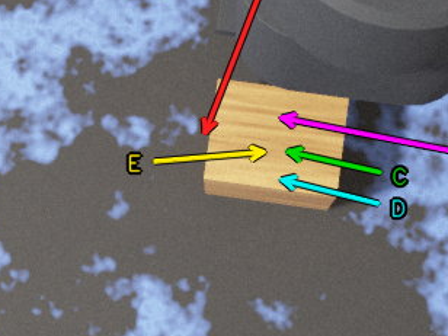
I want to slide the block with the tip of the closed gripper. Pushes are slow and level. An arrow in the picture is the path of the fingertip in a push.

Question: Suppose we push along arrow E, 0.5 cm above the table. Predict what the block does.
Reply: It slides along with almost no turn.
